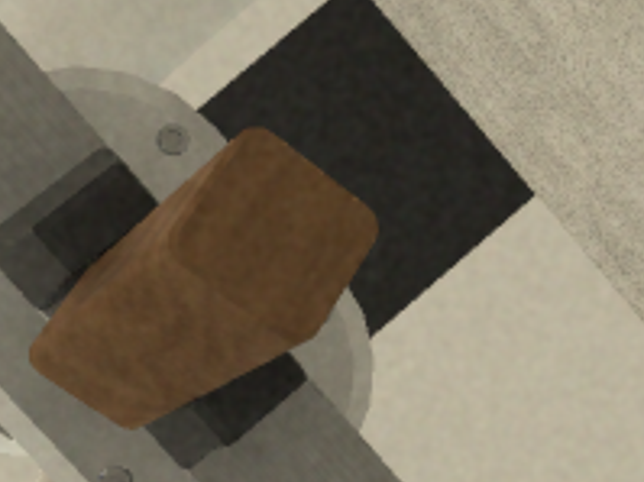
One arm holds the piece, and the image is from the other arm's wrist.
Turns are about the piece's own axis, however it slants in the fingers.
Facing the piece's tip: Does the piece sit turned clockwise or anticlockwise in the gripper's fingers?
Anticlockwise
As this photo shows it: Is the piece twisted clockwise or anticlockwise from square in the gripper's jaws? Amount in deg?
Anticlockwise, 14°
